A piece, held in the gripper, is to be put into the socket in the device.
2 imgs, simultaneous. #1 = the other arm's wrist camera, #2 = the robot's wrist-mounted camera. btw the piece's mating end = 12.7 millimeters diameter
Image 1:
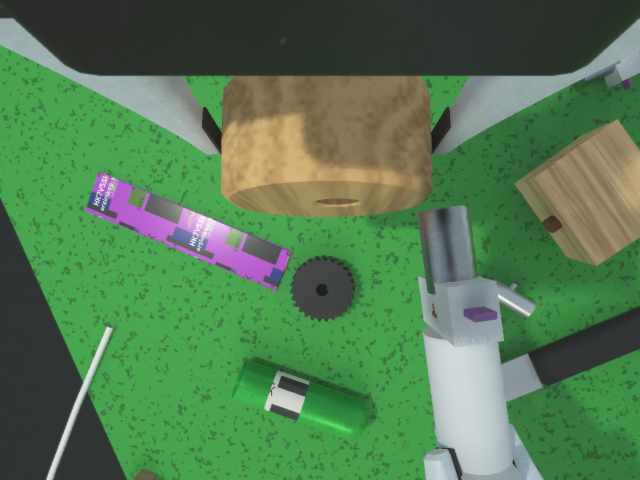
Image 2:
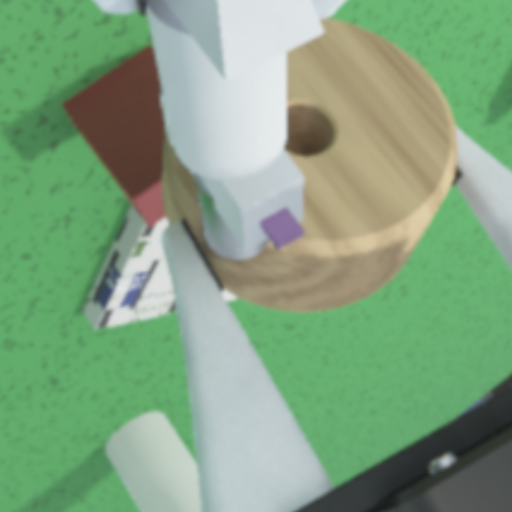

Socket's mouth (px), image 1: (337, 203)
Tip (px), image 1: (442, 209)
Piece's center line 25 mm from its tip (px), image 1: (455, 306)
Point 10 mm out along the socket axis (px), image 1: (337, 235)
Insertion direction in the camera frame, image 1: [0.00, -1.00, 0.07]
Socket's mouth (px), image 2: (303, 127)
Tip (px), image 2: (238, 230)
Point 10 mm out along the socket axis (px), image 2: (311, 97)
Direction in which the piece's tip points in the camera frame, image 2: [0.08, 0.49, 0.87]
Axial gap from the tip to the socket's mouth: 4.8 mm
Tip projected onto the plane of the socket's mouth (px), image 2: (236, 243)
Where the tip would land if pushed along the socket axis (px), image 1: (441, 190)
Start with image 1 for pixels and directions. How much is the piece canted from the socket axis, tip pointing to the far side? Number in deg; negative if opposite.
-5
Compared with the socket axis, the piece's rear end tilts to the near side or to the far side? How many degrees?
5° to the far side
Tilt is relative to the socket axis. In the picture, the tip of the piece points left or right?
left
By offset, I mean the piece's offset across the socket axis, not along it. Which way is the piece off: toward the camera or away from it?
Toward the camera, 12.9 mm.
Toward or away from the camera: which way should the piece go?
Away from the camera
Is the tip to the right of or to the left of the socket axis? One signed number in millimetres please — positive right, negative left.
28.7
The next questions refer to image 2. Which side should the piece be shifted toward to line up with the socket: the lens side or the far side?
the far side
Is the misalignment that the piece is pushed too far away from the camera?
No
